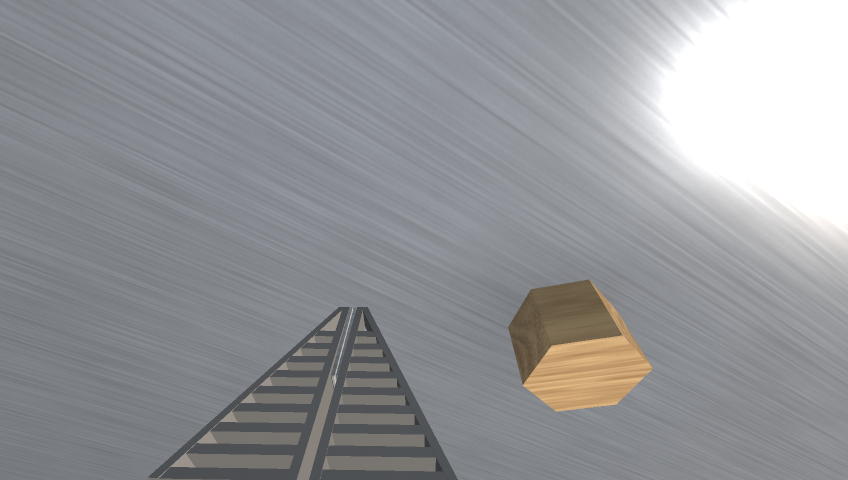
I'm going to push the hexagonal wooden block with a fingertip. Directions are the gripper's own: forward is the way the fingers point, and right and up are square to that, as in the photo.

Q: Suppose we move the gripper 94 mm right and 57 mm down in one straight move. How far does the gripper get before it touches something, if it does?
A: About 58 mm

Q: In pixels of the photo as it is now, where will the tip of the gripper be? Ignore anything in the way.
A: (604, 420)

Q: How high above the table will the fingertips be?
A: 22 mm

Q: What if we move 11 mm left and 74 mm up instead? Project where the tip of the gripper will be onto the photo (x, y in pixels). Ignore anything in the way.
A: (259, 51)

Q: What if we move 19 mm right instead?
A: (413, 315)
